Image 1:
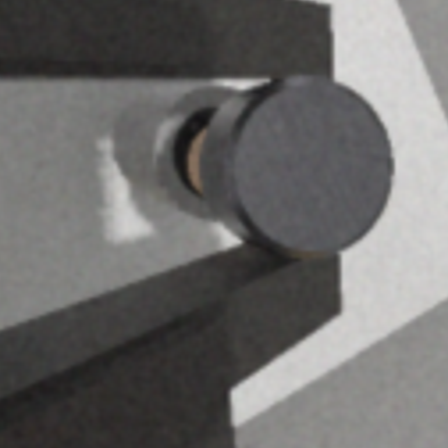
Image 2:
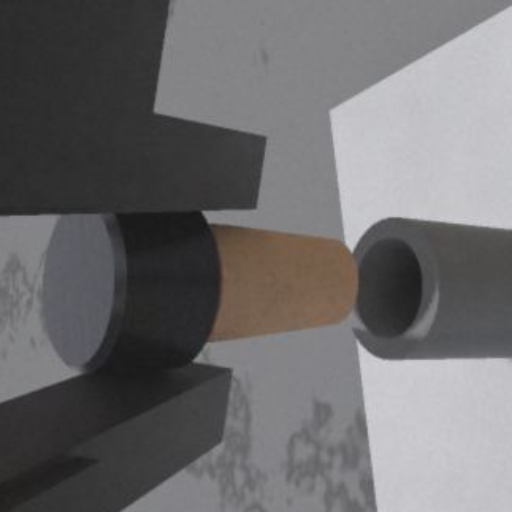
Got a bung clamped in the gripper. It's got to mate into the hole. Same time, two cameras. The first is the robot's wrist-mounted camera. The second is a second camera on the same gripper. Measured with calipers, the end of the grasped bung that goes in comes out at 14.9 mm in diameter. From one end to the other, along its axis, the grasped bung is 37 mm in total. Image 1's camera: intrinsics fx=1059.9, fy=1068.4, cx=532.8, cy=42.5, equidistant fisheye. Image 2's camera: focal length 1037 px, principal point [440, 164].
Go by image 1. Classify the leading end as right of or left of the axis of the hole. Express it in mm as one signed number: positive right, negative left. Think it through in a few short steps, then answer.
Leading end at [227, 163], hole at [219, 153]
Gap along the axis ≈ 12.4 mm
Pushed straight in, it lands at [207, 158]
Its miss has a component of 12.0 px left
Scale that way ≈ 6.1 px/mm
Offset = 12.0 / 6.1 = 2.0 mm
=> -2.0
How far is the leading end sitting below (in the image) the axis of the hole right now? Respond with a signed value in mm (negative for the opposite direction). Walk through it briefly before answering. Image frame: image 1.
Leading end at [227, 163], hole at [219, 153]
Gap along the axis ≈ 12.4 mm
Pushed straight in, it lands at [207, 158]
Its miss has a component of 5.4 px down in the image
Scale that way ≈ 6.43 px/mm
Offset = 5.4 / 6.43 = 0.8 mm
=> 0.8
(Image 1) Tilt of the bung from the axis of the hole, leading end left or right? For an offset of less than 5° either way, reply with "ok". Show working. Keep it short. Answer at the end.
Leading end at [227, 163]
30 mm back along its center line: [294, 166]
If it were straight, that would be at [294, 177]
The difference has a component of 0.5 px right
At about 7.88 px/mm, that's 0.5 / 7.88 = 0.1 mm
Its back end leans asin(0.1 / 30) = 0° that way
=> ok
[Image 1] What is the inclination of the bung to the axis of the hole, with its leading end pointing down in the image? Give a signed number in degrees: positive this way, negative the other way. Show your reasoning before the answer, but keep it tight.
Leading end at [227, 163]
30 mm back along its center line: [294, 166]
If it were straight, that would be at [294, 177]
The difference has a component of 10.9 px up in the image
At about 8.42 px/mm, that's 10.9 / 8.42 = 1.3 mm
Its back end leans asin(1.3 / 30) = 2° that way, so its leading end points down in the image
=> 2
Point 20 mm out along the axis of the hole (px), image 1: [255, 160]
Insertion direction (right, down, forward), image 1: [-0.53, 0.05, 0.85]
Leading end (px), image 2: [331, 281]
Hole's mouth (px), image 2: [387, 287]
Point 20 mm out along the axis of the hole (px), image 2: [277, 282]
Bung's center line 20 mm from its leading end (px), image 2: [205, 282]
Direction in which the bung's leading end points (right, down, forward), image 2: [0.72, 0.07, 0.69]
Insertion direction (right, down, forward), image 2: [0.72, 0.12, 0.69]
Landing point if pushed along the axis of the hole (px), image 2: [397, 285]
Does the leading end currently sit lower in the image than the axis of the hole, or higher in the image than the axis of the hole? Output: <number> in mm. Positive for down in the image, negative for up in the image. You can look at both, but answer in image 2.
-0.5
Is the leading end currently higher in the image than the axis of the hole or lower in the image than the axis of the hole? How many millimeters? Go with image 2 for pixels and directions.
Higher, 0.5 mm
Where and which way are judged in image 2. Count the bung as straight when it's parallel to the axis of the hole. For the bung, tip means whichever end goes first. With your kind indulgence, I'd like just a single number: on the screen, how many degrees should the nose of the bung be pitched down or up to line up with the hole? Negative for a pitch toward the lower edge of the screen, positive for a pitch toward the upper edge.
-2°
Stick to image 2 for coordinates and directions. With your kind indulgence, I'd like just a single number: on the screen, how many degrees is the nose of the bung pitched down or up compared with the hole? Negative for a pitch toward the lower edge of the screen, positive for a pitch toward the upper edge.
+2°
